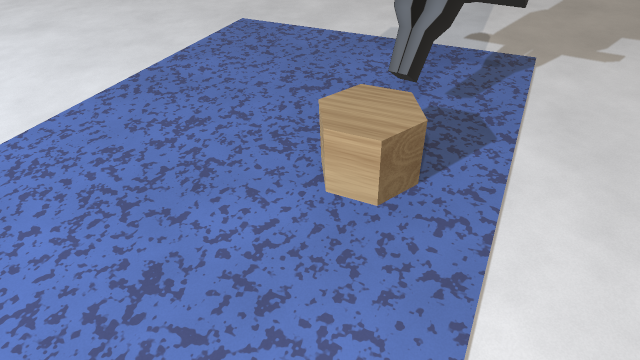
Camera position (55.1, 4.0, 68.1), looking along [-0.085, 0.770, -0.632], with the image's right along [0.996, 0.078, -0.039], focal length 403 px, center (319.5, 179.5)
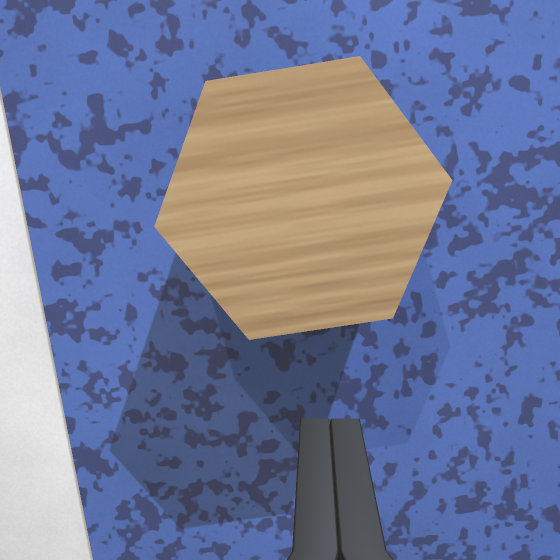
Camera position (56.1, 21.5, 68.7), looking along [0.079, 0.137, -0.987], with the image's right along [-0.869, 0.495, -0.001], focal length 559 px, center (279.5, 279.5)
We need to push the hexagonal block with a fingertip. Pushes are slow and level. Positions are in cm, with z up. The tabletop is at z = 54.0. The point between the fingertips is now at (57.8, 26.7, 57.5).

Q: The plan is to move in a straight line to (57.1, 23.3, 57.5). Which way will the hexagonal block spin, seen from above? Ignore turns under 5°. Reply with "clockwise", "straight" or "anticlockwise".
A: clockwise

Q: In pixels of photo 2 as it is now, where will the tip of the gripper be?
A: (278, 290)

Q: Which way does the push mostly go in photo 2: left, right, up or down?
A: up

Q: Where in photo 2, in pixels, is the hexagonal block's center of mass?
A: (298, 201)
